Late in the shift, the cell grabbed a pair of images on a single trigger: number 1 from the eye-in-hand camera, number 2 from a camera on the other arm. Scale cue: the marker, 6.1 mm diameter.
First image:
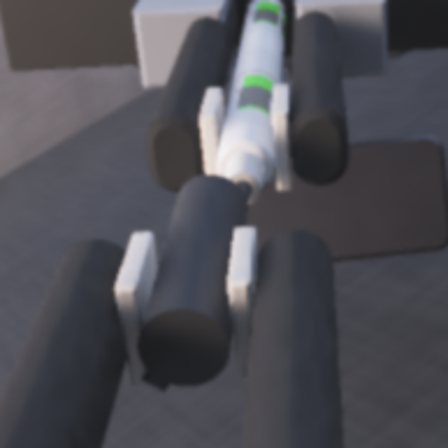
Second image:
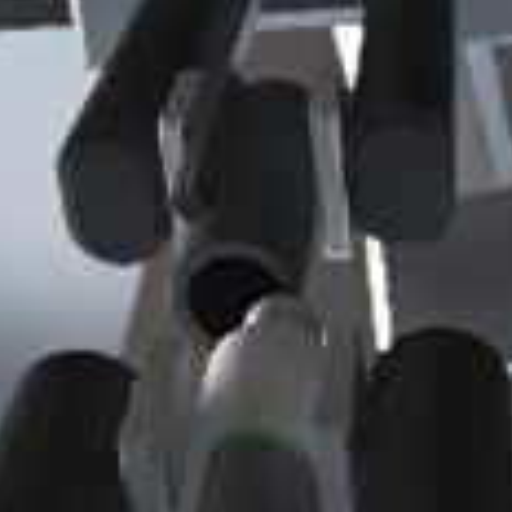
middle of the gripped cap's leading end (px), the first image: (212, 205)
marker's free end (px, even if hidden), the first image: (240, 203)
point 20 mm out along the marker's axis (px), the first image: (231, 268)
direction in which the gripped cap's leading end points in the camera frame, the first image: [0.00, -0.47, 0.88]
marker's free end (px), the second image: (288, 298)
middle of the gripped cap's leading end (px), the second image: (235, 299)
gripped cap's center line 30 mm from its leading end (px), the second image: (268, 159)
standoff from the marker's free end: 0.2 mm
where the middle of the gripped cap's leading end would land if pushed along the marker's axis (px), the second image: (234, 300)
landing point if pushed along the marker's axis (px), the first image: (212, 205)
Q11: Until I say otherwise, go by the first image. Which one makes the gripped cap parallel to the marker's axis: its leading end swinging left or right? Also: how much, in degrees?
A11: left, 0.1°
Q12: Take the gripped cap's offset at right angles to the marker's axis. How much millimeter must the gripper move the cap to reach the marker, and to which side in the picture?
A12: 3.9 mm to the right
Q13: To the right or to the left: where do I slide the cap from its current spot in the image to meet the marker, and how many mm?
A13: To the right, 3.9 mm
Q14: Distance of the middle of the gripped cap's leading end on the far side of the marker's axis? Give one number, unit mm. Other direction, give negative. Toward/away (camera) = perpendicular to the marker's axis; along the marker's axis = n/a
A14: +1.1
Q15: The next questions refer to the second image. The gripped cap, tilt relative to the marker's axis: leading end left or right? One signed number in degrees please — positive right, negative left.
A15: +0.1
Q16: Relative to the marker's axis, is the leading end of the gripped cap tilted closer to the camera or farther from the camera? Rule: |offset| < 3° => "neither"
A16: neither
